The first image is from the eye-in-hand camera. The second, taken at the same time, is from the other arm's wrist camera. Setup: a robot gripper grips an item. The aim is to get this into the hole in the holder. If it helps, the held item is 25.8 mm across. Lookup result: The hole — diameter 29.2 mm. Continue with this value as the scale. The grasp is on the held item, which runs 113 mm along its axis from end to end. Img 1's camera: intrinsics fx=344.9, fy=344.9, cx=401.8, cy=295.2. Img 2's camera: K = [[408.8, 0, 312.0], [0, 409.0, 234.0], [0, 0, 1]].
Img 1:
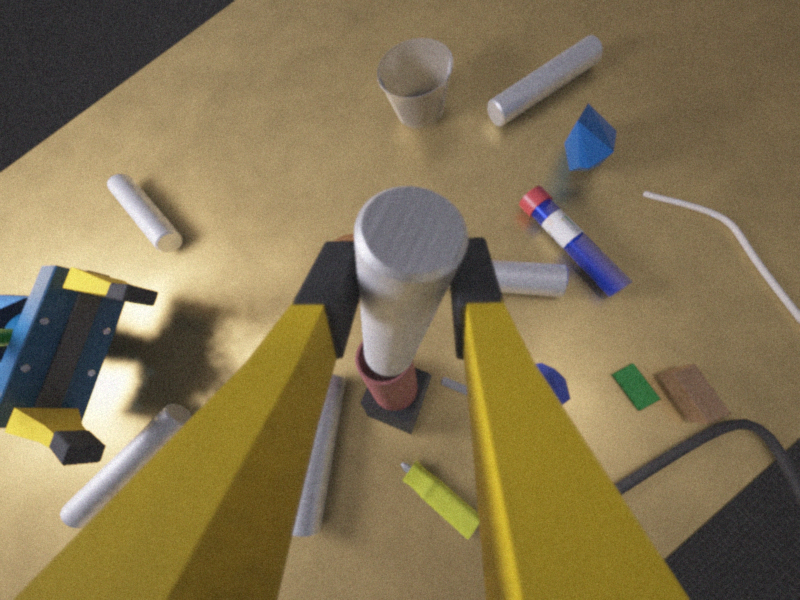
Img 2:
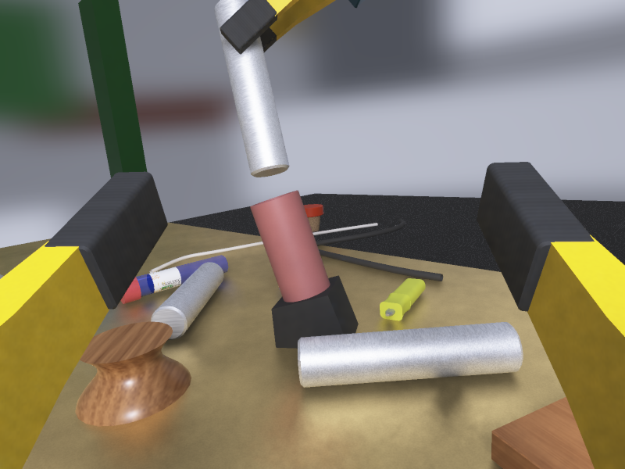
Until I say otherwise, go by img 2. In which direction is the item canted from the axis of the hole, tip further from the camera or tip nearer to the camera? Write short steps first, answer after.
If it were straight, the item would be seen about 92° from end-on
It's seen about 101° from end-on
Its rear end leans 101 - 92 = 9° further from the camera, so its tip points nearer to the camera
Final answer: Nearer
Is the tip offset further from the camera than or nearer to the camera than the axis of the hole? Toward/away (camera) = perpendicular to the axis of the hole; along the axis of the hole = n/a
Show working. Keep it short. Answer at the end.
Img 2: tip at (270, 172), hole at (274, 198)
Img 1: tip at (389, 351), hole at (383, 356)
Let g be the gap along the axis, d the offset away from img 2's camera, and s the offset to the right in img 2
s ≈ 3.4 mm
In img 2 it looks 16.6 mm out along the axis: 1.0 g + 0.03 d = 16.6
In img 1 it looks 3.7 mm across the axis (right is positive): 0.92 d - 0.39 s = 3.7
Solving: g = 16.4 mm, d = 5.5 mm
Final answer: Further
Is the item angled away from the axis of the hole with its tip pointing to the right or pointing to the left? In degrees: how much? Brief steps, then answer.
Tip at (270, 172)
50 mm back along its center line: (254, 98)
If it were straight, that would be at (244, 97)
The difference has a component of 8.9 px to the right
At about 1.55 px/mm, that's 8.9 / 1.55 = 5.7 mm
Its rear end leans asin(5.7 / 50) = 7° that way, so its tip points to the left
Final answer: Left, 7 deg
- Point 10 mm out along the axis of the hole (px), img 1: (381, 350)
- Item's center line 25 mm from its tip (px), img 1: (391, 338)
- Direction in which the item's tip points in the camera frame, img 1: [-0.08, 0.39, 0.92]
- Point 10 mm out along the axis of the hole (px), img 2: (268, 183)
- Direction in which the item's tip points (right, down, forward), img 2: [0.22, 0.97, -0.03]
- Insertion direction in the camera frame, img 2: [0.32, 0.94, 0.14]
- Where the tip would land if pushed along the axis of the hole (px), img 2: (278, 196)
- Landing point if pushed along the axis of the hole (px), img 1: (392, 362)
